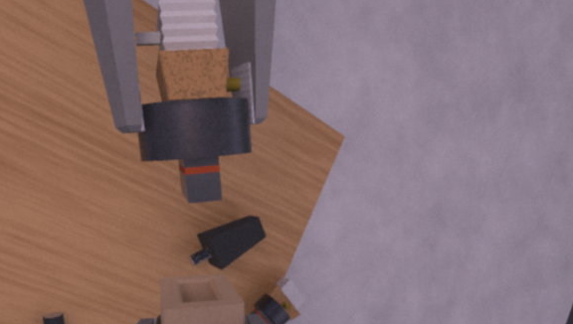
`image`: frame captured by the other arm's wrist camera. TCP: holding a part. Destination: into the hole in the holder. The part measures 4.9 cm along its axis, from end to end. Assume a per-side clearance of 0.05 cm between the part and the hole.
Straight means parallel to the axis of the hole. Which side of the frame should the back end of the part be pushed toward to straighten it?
Right
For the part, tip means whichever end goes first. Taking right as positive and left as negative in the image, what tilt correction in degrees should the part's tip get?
-4.1°
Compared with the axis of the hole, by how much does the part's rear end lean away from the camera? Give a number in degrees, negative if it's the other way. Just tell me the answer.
-3.8
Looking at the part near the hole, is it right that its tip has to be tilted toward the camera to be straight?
Yes
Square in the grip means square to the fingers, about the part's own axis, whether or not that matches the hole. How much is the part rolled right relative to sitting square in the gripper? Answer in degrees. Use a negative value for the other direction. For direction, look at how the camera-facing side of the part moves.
-16.9
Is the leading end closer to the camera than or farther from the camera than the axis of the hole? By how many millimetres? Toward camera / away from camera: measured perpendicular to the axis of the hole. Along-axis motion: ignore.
3.6 mm closer
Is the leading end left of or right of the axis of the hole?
Right
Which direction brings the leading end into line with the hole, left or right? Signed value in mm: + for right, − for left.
-1.6
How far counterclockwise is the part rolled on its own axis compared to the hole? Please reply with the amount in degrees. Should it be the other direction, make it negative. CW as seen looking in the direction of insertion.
-0.1
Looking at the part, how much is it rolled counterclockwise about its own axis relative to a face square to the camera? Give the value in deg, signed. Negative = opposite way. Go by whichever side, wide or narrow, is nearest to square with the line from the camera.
5.7
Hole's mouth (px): [197, 289]
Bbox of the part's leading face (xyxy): [182, 191, 221, 203]
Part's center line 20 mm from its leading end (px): [193, 125]
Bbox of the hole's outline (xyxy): [178, 278, 219, 301]
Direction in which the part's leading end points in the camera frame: [0.08, 0.98, 0.20]
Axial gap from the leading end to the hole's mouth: 27.9 mm
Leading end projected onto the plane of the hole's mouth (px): [202, 292]
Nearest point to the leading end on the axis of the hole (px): [194, 196]
